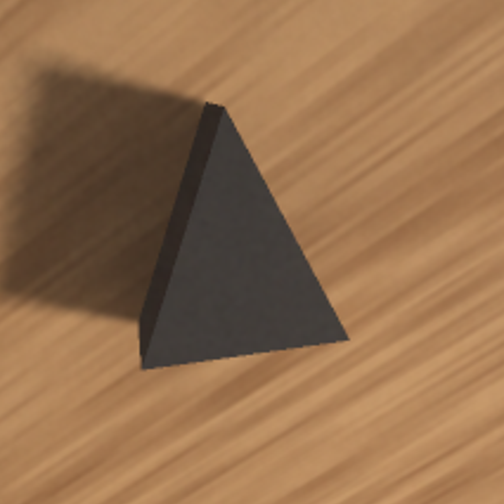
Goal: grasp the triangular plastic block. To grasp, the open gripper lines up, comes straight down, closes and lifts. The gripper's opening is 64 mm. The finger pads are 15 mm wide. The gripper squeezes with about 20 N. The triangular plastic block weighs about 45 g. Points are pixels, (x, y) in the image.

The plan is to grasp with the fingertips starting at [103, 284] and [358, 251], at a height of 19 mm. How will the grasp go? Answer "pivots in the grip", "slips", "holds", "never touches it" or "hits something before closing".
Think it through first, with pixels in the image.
Way in: clear.
The fingers overlap it by 19 mm from their tips.
Width at the pads: 37 mm
Once gripped, the pads press on it about 25° from head-on.
Weight: about 45 g
Center of mass: [228, 262], 2 mm horizontally from the middle of where it's gripped
The pads can hold that.
Answer: holds
